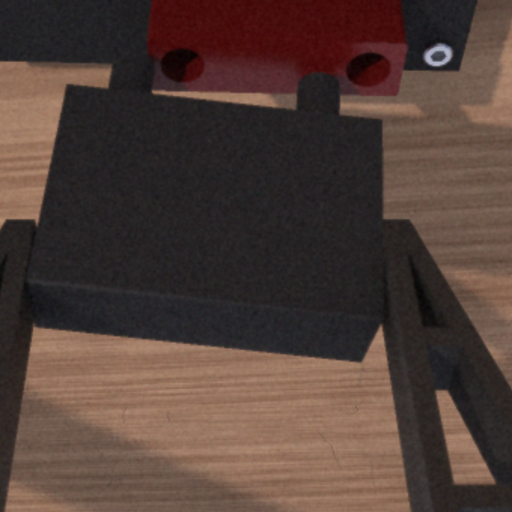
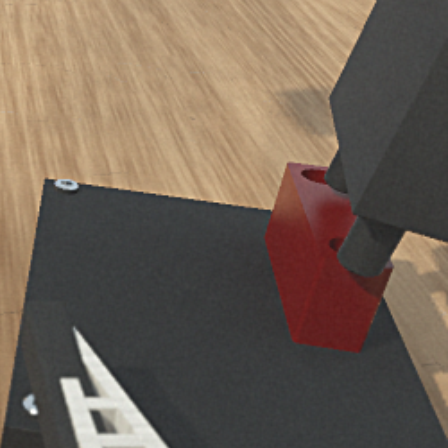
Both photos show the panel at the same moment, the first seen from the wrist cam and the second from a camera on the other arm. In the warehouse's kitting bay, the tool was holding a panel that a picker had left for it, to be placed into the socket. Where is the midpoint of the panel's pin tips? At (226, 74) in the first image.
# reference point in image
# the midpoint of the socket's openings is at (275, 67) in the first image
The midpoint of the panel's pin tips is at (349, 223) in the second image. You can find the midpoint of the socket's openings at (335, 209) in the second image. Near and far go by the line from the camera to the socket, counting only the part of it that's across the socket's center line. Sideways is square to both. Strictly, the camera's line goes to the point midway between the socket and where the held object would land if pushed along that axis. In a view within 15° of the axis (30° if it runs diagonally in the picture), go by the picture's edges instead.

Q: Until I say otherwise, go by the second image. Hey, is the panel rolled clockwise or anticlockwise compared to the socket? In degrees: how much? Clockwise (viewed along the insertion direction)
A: Clockwise, 5°
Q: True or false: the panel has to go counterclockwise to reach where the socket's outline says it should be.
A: True.
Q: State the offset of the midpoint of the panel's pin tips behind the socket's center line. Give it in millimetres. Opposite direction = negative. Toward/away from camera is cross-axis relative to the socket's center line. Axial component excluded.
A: -8.4
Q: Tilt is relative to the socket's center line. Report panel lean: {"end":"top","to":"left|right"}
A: {"end":"top","to":"right"}
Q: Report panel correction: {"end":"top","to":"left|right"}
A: {"end":"top","to":"left"}
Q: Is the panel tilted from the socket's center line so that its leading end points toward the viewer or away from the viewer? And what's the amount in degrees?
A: Away, 1°
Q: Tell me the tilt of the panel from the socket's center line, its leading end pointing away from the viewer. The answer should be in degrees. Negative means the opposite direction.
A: 1
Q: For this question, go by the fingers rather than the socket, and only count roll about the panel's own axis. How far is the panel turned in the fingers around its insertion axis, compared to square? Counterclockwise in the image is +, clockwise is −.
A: -4°
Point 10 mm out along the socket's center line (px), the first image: (275, 105)
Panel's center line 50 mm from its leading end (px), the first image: (203, 312)
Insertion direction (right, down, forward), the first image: [0.04, -0.79, 0.62]
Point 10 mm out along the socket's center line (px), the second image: (351, 163)
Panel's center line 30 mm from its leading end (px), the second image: (429, 76)
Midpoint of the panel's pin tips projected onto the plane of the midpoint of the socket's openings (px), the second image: (347, 229)
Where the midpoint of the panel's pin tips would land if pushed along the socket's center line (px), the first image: (226, 69)
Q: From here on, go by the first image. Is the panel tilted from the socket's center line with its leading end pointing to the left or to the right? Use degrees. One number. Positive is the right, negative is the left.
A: 3
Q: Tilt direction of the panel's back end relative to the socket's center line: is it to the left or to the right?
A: Left
